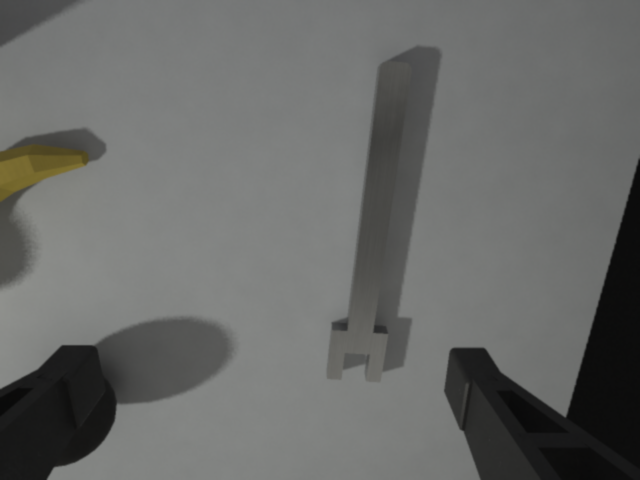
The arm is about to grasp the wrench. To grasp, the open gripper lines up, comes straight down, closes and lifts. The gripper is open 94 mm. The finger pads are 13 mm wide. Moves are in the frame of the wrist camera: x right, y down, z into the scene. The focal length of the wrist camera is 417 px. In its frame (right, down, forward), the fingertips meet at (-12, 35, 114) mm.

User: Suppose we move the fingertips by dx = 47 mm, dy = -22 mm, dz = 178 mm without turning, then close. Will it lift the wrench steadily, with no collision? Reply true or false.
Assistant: true

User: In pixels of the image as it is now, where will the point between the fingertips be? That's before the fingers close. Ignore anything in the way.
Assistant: (369, 259)

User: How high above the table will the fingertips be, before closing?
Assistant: 7 mm
